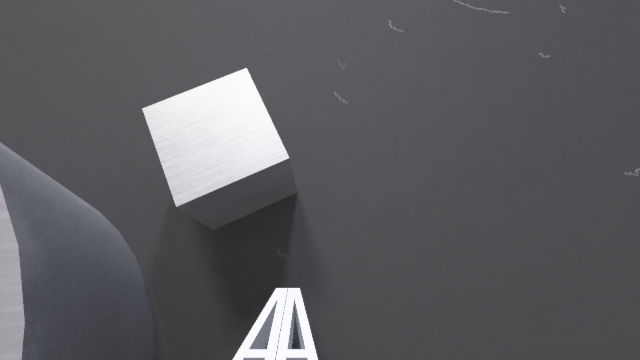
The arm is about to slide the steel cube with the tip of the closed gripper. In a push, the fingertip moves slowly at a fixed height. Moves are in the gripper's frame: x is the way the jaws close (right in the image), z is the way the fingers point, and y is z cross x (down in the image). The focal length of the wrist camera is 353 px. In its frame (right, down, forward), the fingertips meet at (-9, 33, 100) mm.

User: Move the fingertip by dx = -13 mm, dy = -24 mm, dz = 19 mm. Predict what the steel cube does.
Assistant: It slides along with almost no turn.
